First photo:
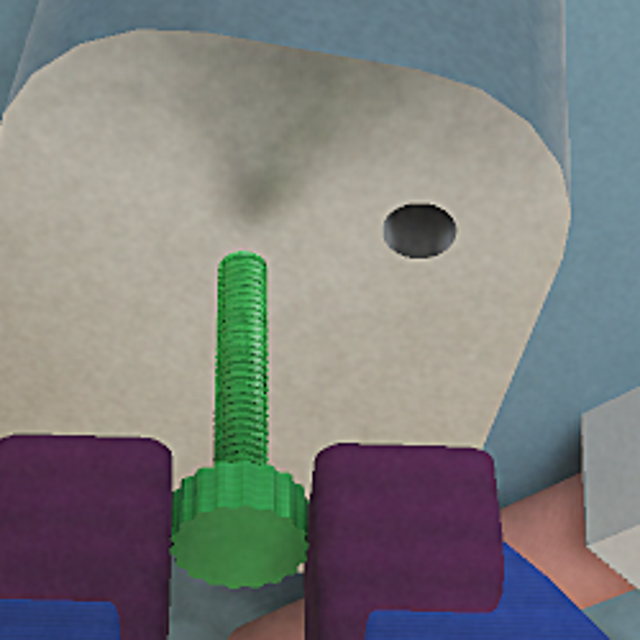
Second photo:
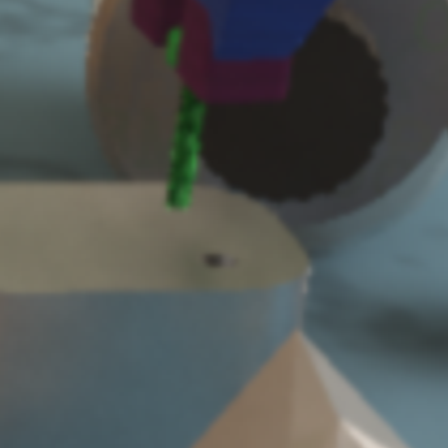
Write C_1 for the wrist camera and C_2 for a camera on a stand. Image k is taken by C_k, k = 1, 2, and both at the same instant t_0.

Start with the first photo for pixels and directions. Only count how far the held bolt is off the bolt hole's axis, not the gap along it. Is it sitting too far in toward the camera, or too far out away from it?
Too far out away from it
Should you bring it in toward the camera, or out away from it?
In toward the camera
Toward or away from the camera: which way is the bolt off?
Away from the camera
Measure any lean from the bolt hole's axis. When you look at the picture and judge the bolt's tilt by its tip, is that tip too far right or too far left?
The tip is too far left.
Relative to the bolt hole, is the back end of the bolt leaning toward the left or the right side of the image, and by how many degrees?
Toward the right side, 6 degrees
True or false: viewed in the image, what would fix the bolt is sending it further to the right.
True
